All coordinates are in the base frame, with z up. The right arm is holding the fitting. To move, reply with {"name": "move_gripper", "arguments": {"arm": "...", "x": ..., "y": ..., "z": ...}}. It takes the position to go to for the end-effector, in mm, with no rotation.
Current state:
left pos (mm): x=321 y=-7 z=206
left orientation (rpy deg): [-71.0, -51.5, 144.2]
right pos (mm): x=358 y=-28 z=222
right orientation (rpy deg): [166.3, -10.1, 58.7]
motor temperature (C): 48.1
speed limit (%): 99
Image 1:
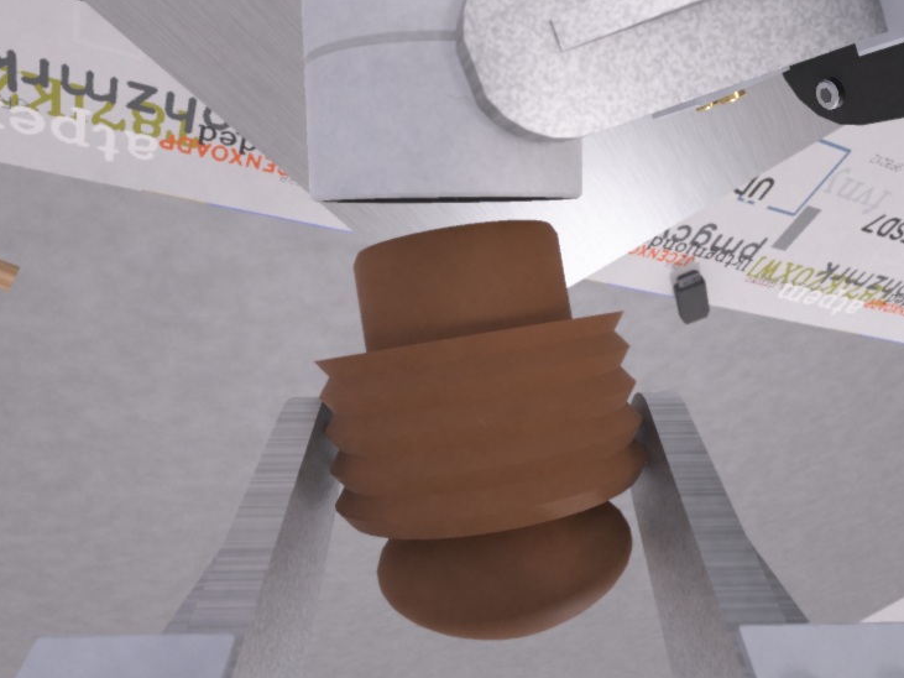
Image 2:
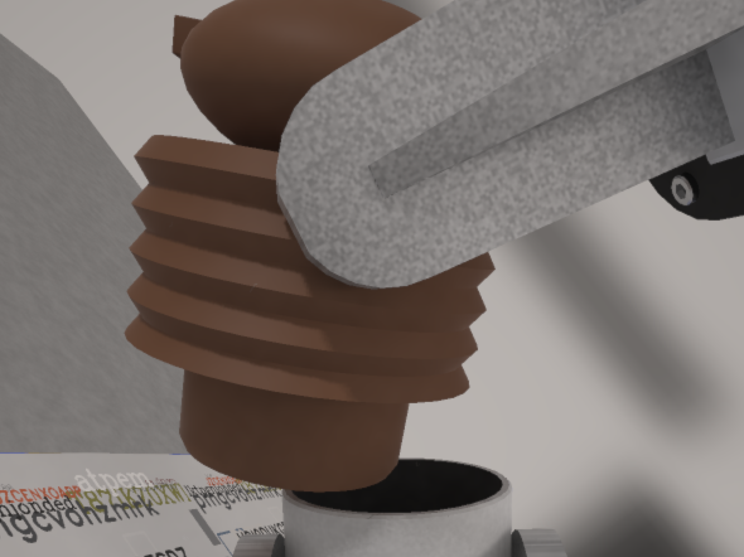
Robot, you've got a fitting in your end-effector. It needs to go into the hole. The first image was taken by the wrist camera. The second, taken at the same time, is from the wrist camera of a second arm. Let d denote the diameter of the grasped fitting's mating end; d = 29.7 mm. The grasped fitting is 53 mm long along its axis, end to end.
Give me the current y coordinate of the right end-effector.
-28 mm
